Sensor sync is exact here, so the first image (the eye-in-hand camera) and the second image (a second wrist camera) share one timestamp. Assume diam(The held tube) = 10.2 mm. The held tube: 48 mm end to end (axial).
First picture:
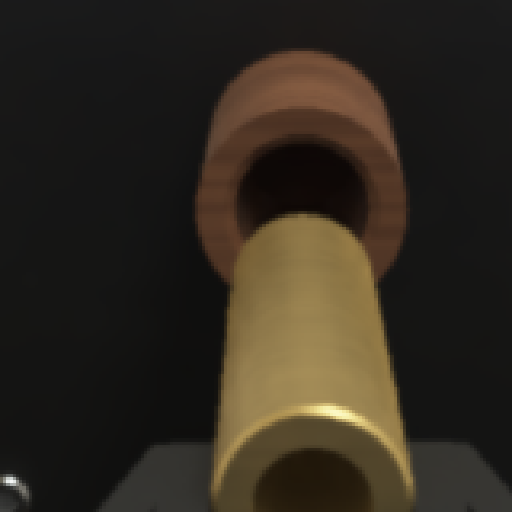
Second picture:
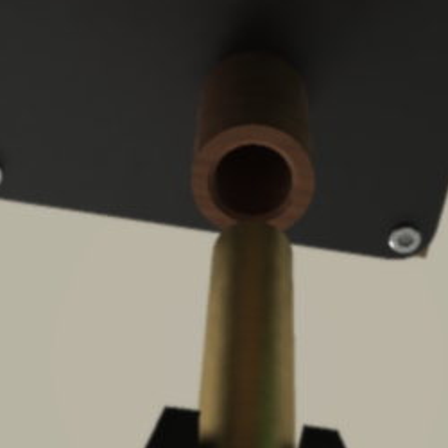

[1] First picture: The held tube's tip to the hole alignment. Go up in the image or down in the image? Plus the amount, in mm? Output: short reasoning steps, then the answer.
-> Tip at (302, 283), hole at (301, 210)
Gap along the axis ≈ 21.8 mm
Pushed straight in, it lands at (301, 214)
Its miss has a component of 3.5 px down in the image
Scale that way ≈ 11.8 px/mm
Offset = 3.5 / 11.8 = 0.3 mm
Final answer: 0.3 mm up
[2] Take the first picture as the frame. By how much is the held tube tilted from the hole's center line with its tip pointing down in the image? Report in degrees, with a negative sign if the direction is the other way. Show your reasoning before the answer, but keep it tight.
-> Tip at (302, 283)
30 mm back along its center line: (308, 402)
If it were straight, that would be at (304, 420)
The difference has a component of 17.6 px up in the image
At about 16.48 px/mm, that's 17.6 / 16.48 = 1.1 mm
Its tail end leans asin(1.1 / 30) = 2° that way, so its tip points down in the image
Final answer: 2
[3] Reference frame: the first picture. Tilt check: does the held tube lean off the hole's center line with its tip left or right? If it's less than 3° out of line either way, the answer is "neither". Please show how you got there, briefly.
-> Tip at (302, 283)
30 mm back along its center line: (308, 402)
If it were straight, that would be at (304, 420)
The difference has a component of 3.6 px right
At about 17.21 px/mm, that's 3.6 / 17.21 = 0.2 mm
Its tail end leans asin(0.2 / 30) = 0° that way
Final answer: neither
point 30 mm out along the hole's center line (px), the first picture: (303, 311)
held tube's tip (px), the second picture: (252, 256)
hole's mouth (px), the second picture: (252, 182)
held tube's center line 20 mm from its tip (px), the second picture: (248, 348)
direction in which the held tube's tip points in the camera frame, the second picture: [0.02, -0.59, 0.81]
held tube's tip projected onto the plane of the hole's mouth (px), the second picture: (253, 181)
